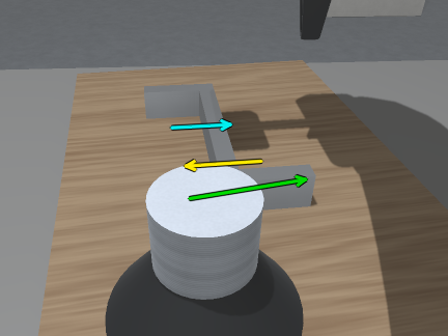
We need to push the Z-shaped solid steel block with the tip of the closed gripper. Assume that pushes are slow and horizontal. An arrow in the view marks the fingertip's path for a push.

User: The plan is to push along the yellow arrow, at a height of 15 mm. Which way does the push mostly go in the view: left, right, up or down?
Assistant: left

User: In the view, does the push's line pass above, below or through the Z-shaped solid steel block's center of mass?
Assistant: Below it

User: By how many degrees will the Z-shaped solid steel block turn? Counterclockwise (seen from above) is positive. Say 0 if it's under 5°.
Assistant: -22
